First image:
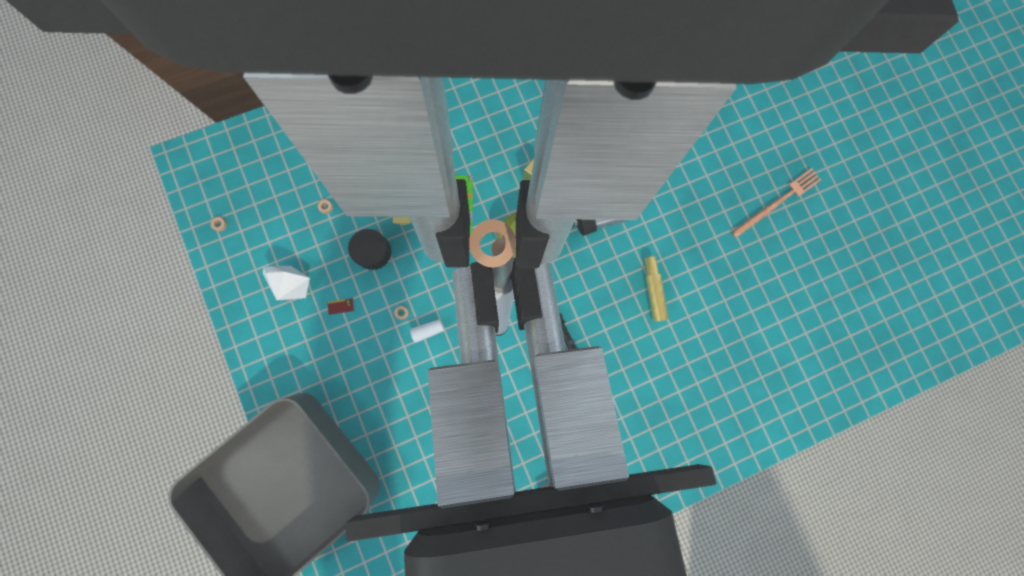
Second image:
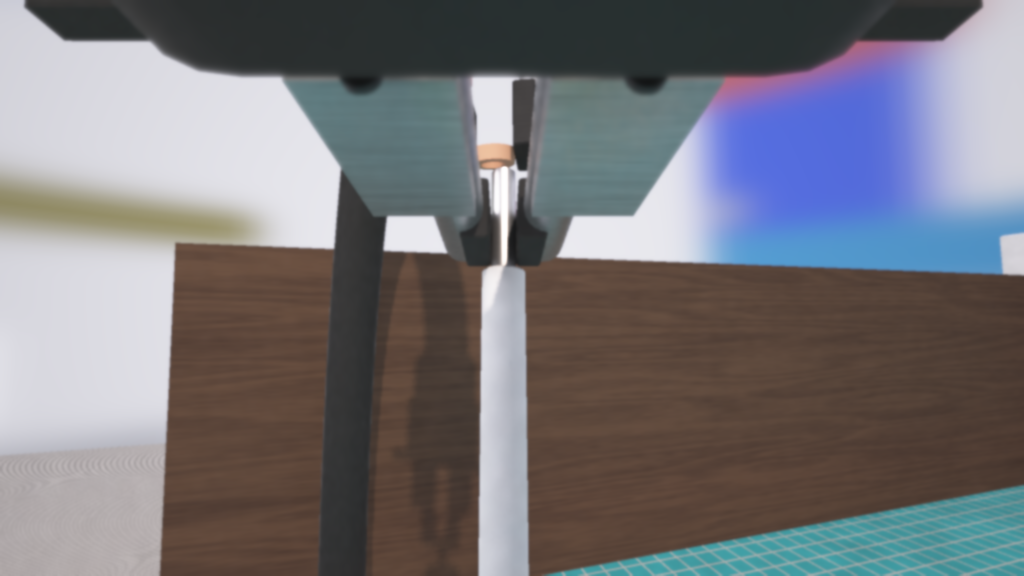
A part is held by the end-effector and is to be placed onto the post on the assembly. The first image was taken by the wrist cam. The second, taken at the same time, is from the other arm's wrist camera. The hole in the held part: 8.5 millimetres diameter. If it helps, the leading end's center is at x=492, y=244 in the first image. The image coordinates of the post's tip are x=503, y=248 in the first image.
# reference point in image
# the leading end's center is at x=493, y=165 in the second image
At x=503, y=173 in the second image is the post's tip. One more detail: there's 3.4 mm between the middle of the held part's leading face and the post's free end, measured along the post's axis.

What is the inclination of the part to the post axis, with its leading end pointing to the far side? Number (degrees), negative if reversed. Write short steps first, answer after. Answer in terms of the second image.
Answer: Leading end at x=493, y=165
10 mm back along its center line: x=491, y=135
If it were straight, that would be at x=493, y=139
The difference has a component of 4.9 px to the near side
At about 1.71 px/mm, that's 4.9 / 1.71 = 2.9 mm
Its back end leans asin(2.9 / 10) = 17° that way, so its leading end points to the far side
=> 17
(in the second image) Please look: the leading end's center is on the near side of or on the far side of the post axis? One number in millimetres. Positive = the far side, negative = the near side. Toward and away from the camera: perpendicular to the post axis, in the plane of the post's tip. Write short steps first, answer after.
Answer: The second image: leading end at x=493, y=165, post at x=503, y=173
The first image: leading end at x=492, y=244, post at x=503, y=248
Let g be the gap along the axis, d the offset away from the second image's camera, and s the offset to the right in the second image
s ≈ -3.5 mm
In the second image it looks 2.8 mm out along the axis: 0.88 g - 0.48 d - 0.01 s = 2.8
In the first image it looks 1.0 mm out along the axis: 0.37 g + 0.91 d + 0.2 s = 1.0
Solving: g = 3.4 mm, d = 0.5 mm
=> 0.5
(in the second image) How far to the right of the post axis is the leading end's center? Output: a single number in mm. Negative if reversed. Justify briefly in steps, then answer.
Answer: Leading end at x=493, y=165, post at x=503, y=173
Gap along the axis ≈ 3.4 mm
Pushed straight on, it lands at x=493, y=174
Its miss has a component of 10.4 px left
Scale that way ≈ 2.94 px/mm
Offset = 10.4 / 2.94 = 3.5 mm
=> -3.5
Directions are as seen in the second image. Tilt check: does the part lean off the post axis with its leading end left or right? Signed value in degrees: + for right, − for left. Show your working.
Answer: Leading end at x=493, y=165
10 mm back along its center line: x=491, y=135
If it were straight, that would be at x=493, y=139
The difference has a component of 1.4 px left
At about 2.91 px/mm, that's 1.4 / 2.91 = 0.5 mm
Its back end leans asin(0.5 / 10) = 3° that way, so its leading end points right
=> 3
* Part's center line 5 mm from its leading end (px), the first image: x=492, y=243
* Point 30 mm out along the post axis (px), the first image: x=506, y=207
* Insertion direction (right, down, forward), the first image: [-0.03, 0.28, 0.96]
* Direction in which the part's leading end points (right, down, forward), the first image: [-0.02, -0.01, 1.00]
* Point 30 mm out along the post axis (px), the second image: x=503, y=96
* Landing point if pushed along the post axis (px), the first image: x=492, y=248
